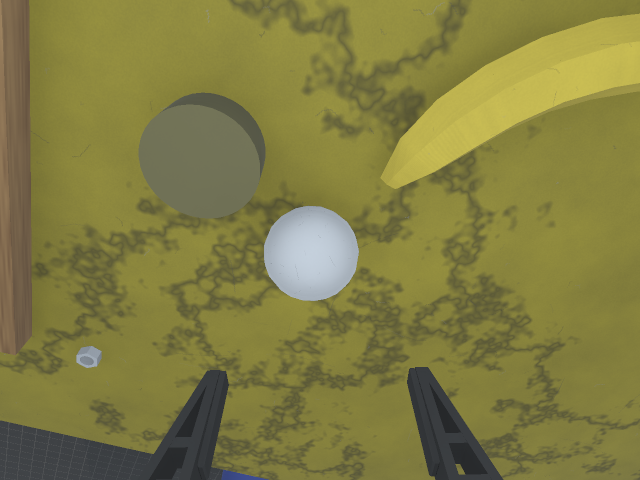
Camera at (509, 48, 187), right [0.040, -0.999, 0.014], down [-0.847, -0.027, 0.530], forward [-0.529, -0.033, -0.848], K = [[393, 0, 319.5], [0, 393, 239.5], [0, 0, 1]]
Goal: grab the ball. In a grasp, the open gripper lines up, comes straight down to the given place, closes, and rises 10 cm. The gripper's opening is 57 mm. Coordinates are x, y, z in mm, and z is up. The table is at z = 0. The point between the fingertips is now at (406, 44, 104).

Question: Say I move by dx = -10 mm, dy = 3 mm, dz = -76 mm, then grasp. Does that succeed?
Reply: Yes

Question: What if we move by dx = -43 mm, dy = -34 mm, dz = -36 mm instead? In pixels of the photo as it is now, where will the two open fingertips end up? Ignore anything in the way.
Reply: (325, 376) and (451, 374)

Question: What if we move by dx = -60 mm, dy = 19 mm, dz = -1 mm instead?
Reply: (192, 473) and (335, 471)
